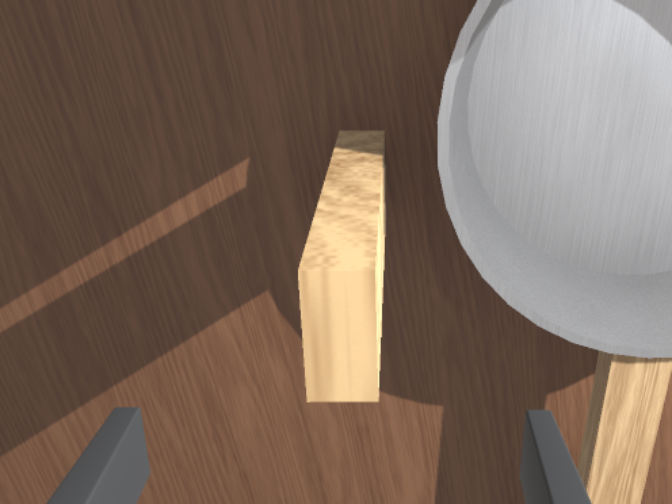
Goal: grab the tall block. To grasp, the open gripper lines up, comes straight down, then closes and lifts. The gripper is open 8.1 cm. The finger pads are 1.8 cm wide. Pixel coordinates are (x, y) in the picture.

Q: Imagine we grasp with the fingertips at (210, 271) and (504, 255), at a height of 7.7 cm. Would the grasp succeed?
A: Yes
